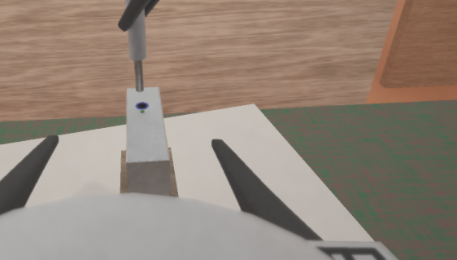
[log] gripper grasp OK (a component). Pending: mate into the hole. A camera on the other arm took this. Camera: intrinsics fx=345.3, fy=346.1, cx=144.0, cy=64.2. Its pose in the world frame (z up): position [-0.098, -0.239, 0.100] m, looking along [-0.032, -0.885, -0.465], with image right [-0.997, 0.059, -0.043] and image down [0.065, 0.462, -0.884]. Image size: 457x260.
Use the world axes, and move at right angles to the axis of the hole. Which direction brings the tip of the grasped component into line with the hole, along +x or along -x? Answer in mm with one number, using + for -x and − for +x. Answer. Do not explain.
+0.7
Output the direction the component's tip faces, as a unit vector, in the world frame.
[0.00, 0.00, -1.00]
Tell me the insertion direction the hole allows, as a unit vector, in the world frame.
[0.00, 0.00, -1.00]
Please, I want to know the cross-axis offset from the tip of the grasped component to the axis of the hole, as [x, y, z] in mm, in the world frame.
[-0.7, 1.0, 0.0]
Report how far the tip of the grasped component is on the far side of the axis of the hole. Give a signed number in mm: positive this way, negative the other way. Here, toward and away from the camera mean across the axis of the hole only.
+0.9
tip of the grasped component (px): (139, 90)
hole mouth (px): (142, 105)
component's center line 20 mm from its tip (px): (137, 52)
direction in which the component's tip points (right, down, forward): [0.04, 0.88, 0.47]
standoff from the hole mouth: 8.0 mm
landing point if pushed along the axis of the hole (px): (140, 104)
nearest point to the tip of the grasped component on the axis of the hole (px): (141, 91)
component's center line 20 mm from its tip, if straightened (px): (137, 52)
